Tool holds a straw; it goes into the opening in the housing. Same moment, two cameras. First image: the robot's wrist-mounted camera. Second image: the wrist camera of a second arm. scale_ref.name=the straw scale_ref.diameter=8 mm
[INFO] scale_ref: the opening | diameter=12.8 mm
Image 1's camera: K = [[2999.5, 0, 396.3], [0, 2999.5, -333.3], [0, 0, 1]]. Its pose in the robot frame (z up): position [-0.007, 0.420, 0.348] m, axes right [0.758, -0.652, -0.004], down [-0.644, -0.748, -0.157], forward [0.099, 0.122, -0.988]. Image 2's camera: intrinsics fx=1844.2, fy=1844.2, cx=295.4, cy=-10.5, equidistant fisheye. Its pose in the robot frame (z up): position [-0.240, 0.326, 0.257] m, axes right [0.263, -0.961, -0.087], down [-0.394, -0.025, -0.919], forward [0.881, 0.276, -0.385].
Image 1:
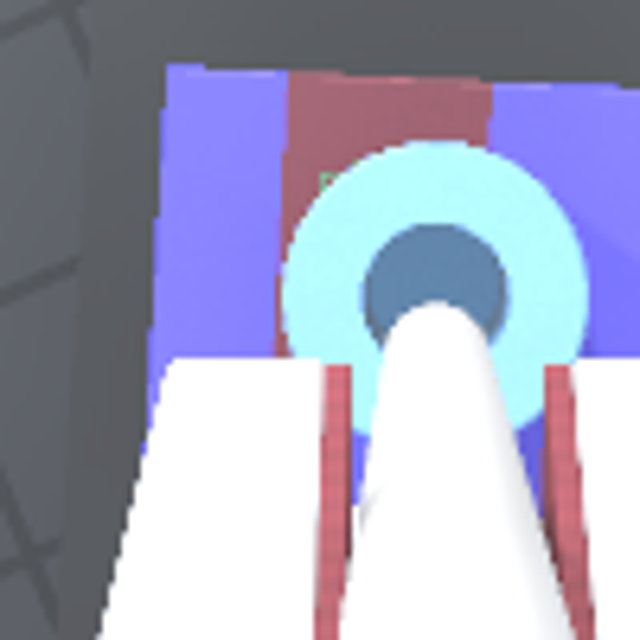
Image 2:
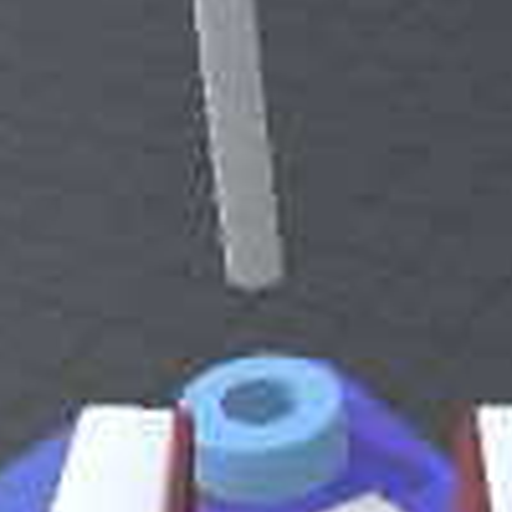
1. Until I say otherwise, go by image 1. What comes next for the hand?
Move the straw 3 mm toward the top of the picture. Then slide it straight in.
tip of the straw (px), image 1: (436, 357)
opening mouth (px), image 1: (436, 298)
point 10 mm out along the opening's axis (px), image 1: (437, 304)
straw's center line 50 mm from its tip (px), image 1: (440, 420)
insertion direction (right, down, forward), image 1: [0.00, 0.16, 0.99]
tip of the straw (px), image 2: (254, 273)
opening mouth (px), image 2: (260, 400)
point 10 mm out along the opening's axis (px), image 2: (254, 349)
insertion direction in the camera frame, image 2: [0.09, 0.92, 0.39]
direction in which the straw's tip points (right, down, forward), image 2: [0.09, 0.92, 0.39]
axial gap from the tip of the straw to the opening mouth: 25 mm
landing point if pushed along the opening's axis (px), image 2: (270, 410)
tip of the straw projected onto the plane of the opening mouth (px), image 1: (434, 336)
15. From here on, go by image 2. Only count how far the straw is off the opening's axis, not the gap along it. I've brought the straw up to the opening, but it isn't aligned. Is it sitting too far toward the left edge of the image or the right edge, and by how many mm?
The right edge, 1 mm
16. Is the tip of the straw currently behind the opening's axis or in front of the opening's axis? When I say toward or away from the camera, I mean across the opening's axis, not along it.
in front
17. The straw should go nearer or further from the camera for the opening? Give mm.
Further, 3 mm.
